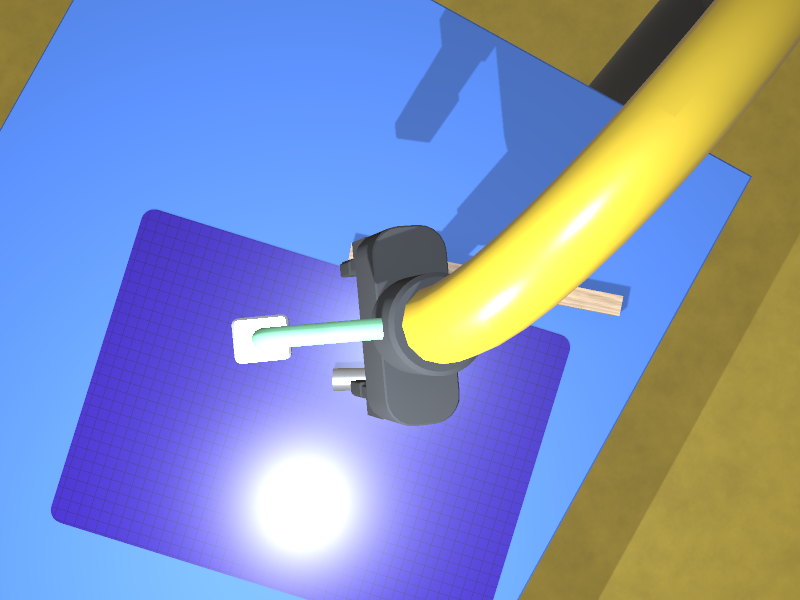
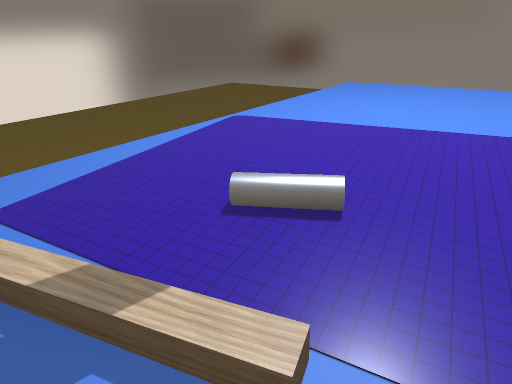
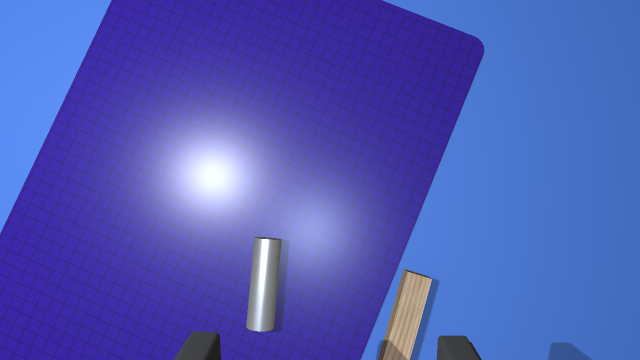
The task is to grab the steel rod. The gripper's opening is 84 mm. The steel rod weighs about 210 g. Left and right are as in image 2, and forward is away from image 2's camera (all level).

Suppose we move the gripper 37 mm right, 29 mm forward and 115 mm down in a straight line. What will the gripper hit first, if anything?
Nothing
